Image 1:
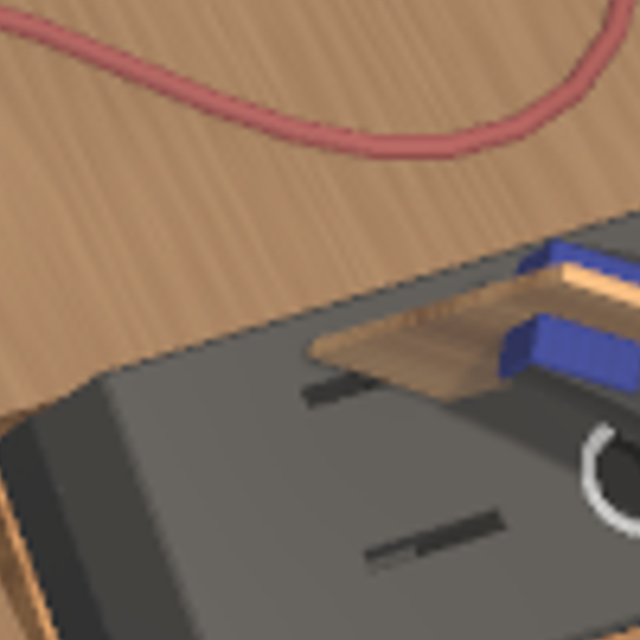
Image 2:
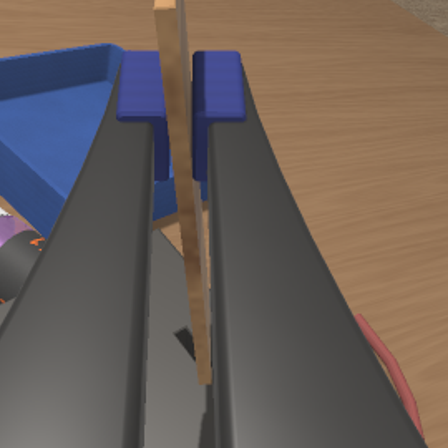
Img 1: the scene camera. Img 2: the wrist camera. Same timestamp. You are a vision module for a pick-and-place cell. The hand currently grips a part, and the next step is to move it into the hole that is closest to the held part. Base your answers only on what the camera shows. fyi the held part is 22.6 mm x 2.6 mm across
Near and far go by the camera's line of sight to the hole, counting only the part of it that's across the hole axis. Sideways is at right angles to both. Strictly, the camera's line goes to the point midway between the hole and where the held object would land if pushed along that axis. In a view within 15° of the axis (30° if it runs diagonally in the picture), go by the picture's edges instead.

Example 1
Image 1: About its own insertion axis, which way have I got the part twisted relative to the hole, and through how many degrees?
Clockwise, through 33 degrees.

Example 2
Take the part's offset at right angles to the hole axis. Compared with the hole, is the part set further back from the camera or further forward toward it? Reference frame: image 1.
Further forward

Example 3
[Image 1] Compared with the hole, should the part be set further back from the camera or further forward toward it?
Further back

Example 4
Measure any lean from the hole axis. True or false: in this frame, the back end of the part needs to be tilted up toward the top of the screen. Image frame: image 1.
True

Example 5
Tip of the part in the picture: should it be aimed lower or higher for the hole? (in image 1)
lower
